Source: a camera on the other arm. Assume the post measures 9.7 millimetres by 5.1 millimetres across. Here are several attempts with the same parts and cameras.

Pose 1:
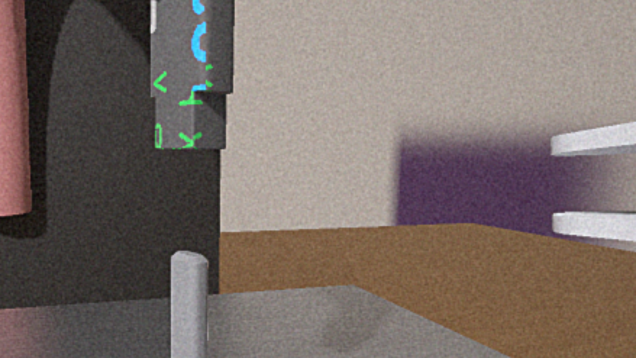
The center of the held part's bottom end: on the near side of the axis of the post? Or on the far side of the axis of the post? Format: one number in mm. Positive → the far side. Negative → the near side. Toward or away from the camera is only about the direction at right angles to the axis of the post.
0.0
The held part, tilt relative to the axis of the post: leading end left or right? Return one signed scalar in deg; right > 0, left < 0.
0
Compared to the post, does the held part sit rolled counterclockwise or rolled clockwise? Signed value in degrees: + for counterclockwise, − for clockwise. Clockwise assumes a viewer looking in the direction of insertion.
0
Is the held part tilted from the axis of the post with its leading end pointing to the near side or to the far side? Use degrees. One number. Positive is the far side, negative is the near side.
0

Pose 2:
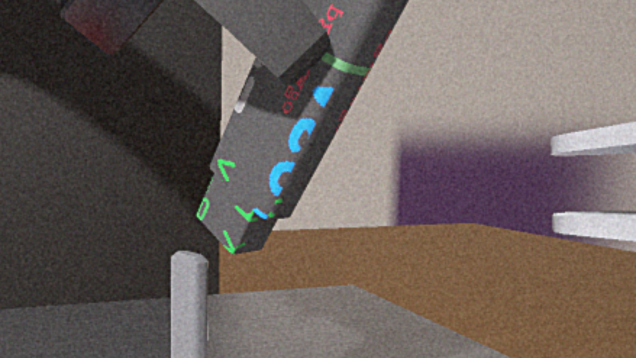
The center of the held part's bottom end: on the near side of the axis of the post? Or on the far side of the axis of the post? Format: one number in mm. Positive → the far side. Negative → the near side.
-0.5
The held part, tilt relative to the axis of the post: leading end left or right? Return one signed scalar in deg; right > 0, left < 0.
-20
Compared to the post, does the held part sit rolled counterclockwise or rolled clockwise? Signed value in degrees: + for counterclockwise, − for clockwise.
+2
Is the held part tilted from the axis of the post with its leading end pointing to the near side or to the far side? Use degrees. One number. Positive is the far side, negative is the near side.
+24

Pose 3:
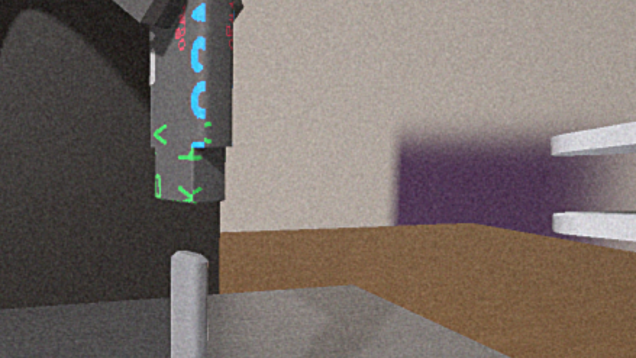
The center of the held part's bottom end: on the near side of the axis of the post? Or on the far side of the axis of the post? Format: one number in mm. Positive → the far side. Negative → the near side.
0.0
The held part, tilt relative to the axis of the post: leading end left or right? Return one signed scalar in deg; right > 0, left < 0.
0
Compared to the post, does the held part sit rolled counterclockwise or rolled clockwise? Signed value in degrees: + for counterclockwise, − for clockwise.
0
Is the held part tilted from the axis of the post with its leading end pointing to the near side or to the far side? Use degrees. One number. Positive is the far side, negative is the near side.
0

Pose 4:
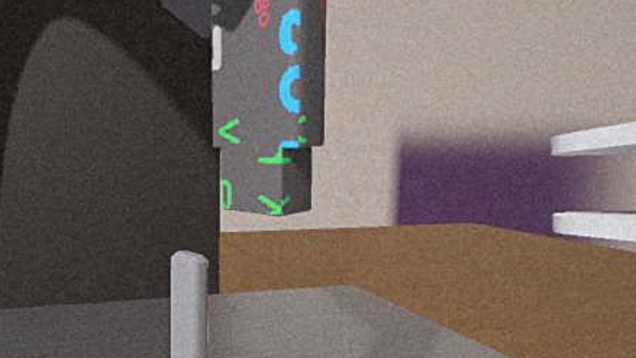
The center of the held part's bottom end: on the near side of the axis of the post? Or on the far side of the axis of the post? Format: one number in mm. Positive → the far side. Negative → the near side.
-18.1
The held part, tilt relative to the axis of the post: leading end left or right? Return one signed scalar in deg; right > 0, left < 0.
+1
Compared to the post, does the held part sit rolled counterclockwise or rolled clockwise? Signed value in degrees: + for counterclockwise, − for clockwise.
+5
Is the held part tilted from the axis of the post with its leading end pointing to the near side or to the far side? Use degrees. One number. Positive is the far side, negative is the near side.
+2

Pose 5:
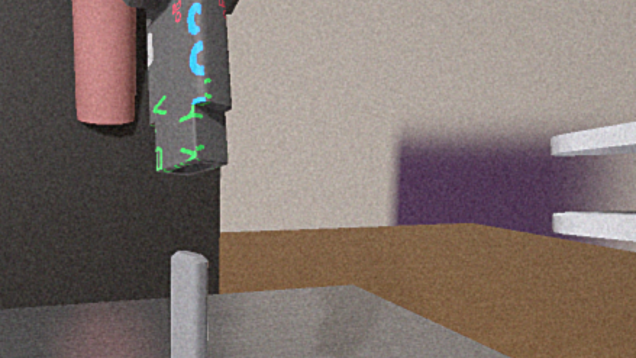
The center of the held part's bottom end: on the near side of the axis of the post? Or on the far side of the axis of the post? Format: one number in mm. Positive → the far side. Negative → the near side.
-1.5
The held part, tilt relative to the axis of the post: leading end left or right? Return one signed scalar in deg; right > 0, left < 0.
+3
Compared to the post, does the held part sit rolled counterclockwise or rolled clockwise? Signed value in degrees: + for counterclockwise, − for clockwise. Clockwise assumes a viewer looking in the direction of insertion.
+2
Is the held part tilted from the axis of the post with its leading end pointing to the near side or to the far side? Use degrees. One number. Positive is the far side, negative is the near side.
-14

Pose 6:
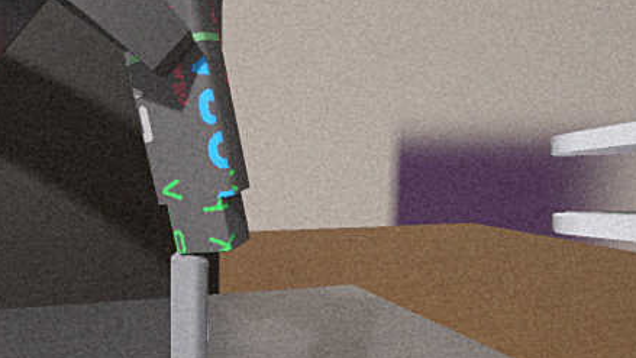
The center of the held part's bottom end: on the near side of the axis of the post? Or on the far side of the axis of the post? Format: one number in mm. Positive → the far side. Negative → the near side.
-1.5
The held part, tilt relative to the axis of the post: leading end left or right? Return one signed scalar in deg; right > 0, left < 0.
+13
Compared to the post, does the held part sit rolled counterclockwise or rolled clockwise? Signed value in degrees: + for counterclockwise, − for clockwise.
+19
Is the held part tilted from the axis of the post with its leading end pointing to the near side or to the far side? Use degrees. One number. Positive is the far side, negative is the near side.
+2

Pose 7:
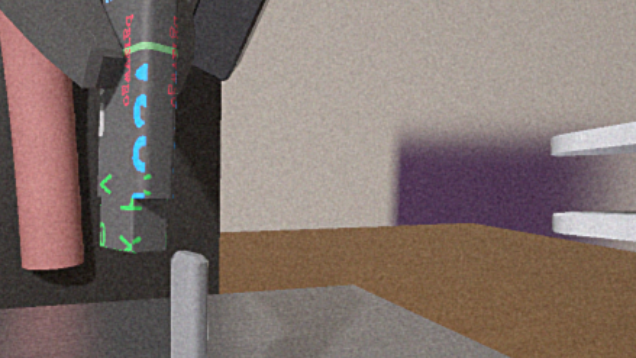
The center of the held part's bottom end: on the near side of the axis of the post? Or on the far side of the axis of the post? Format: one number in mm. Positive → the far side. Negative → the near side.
+1.8
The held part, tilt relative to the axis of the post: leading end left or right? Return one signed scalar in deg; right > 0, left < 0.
-2
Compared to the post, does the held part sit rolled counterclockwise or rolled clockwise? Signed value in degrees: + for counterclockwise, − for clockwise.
+1
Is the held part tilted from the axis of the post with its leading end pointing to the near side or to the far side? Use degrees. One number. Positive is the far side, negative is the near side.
-5

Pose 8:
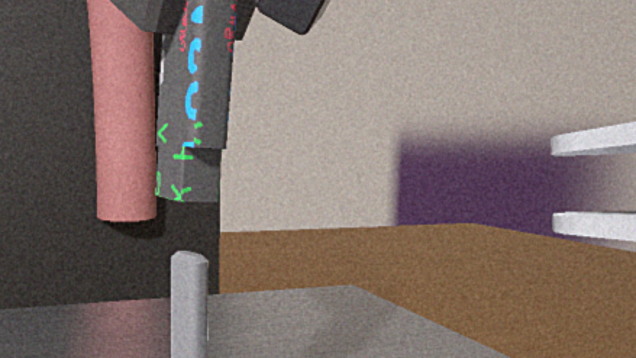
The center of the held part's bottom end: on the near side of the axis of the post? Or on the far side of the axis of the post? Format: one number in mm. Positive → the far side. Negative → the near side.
+1.1
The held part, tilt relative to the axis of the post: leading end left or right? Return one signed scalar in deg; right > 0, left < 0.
-4
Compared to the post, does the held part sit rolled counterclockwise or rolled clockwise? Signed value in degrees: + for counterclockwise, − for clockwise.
-12
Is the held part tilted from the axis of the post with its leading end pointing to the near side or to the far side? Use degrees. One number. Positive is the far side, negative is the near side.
0
